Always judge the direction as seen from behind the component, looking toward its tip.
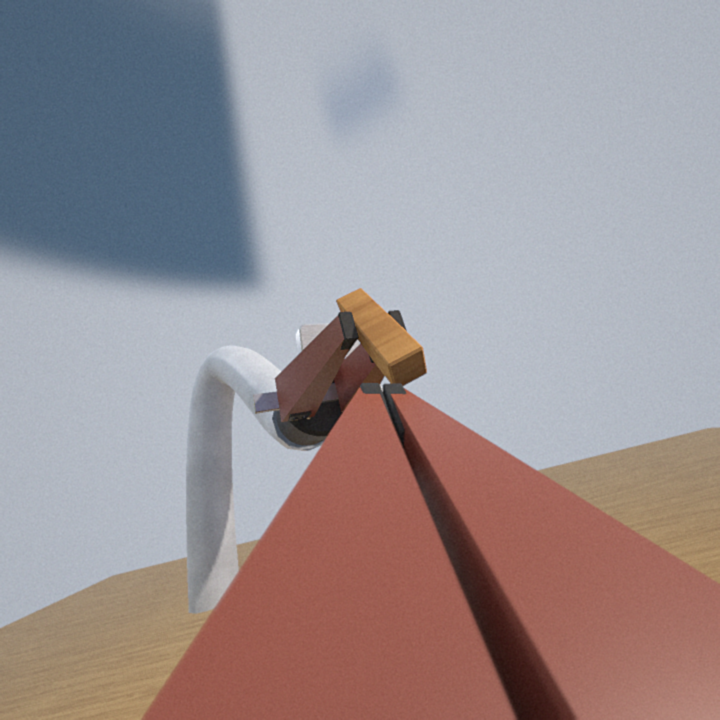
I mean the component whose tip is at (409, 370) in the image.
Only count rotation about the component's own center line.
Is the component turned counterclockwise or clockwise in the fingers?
clockwise
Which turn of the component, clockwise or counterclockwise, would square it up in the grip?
counterclockwise
